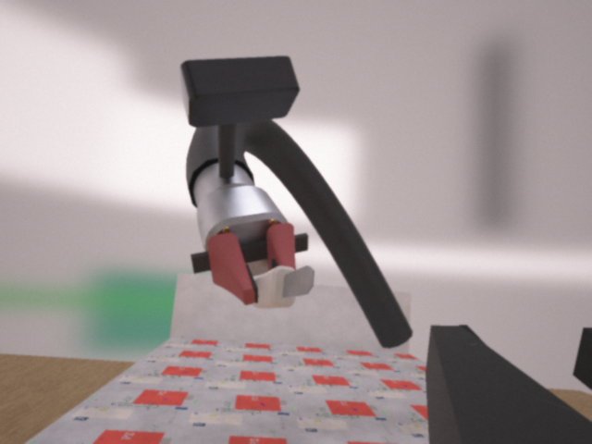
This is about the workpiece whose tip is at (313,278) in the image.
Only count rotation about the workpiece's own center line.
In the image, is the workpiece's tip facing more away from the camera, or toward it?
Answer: Toward
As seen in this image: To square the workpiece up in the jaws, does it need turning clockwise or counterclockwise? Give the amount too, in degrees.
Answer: Counterclockwise, 19°
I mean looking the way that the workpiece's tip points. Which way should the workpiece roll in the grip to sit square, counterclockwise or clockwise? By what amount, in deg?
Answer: Clockwise, 19°
